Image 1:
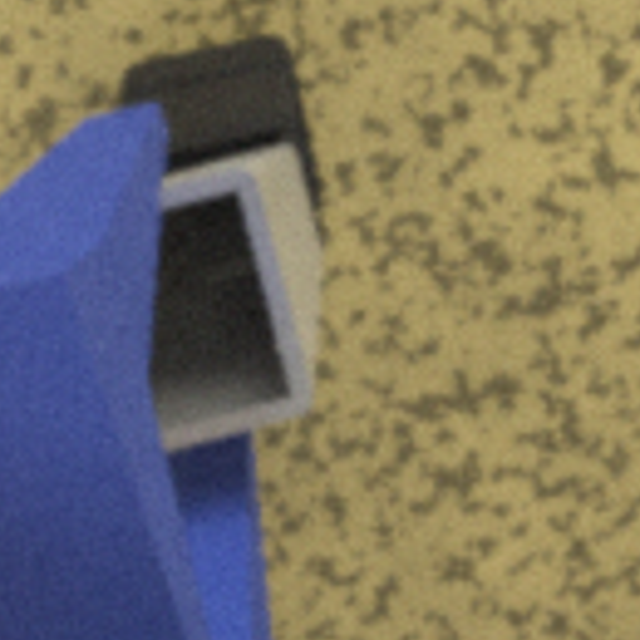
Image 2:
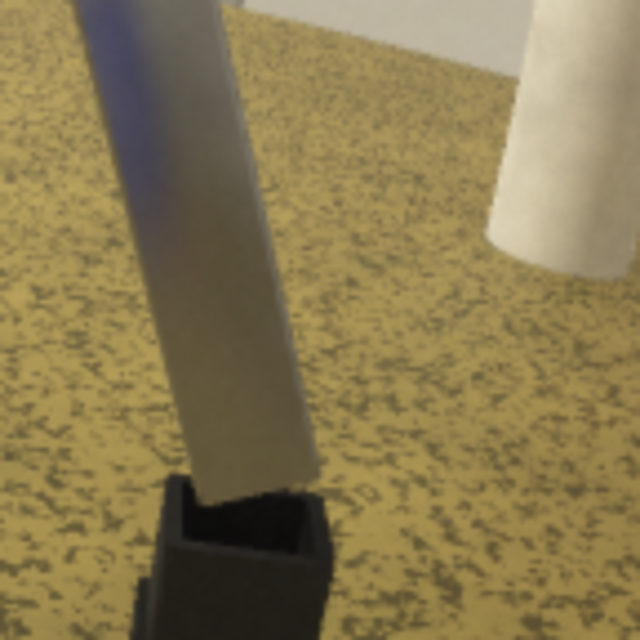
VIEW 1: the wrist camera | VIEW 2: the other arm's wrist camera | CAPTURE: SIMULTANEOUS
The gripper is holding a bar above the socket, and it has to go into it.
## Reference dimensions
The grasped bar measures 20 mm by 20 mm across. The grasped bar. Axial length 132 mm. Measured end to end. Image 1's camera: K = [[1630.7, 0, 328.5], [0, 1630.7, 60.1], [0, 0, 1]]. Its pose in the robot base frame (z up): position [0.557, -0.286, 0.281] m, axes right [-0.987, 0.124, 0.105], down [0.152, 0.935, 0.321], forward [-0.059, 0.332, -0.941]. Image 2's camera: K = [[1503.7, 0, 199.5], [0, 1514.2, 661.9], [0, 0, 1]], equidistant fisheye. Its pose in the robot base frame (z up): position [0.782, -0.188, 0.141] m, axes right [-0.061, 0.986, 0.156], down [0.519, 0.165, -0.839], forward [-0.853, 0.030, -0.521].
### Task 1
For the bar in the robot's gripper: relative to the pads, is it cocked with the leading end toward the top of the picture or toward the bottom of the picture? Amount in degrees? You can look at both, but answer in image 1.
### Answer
Down, 21°
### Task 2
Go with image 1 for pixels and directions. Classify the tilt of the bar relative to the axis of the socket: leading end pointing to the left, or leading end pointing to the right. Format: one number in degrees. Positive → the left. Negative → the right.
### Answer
-4
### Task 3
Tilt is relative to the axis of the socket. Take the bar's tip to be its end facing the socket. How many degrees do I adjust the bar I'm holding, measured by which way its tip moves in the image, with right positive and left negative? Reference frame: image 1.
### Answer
-4°
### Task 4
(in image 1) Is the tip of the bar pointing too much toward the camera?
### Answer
No
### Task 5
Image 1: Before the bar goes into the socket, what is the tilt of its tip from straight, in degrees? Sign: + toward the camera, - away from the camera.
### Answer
-21°
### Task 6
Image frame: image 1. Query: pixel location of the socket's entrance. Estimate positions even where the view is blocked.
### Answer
[229, 202]
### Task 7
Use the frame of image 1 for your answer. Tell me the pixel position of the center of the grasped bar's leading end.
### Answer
[248, 218]
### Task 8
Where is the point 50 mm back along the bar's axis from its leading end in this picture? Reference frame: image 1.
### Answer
[228, 242]
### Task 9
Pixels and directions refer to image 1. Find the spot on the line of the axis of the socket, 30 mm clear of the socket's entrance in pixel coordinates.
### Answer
[239, 284]
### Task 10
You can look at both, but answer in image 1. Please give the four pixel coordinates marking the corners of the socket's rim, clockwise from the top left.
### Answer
[149, 157], [279, 128], [306, 245], [179, 274]
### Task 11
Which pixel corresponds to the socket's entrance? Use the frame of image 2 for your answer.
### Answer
[248, 518]
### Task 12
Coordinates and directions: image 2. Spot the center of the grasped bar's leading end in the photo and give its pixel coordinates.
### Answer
[255, 465]
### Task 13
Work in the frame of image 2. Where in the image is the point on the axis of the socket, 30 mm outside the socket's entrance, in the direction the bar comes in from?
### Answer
[281, 346]
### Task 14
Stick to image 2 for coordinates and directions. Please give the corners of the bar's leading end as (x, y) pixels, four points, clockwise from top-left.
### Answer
[192, 453], [308, 427], [323, 479], [199, 507]
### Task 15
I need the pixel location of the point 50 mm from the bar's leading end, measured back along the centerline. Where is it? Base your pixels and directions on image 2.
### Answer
[186, 172]
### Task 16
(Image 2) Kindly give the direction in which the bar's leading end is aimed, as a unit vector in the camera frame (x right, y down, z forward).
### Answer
[0.22, 0.81, 0.54]
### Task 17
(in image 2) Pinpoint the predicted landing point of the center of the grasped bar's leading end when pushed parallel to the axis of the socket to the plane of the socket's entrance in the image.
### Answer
[247, 510]
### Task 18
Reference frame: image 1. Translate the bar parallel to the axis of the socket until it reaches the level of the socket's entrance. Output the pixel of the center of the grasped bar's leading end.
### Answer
[245, 198]
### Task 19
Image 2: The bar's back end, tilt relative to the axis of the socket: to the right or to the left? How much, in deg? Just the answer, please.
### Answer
Left, 21°
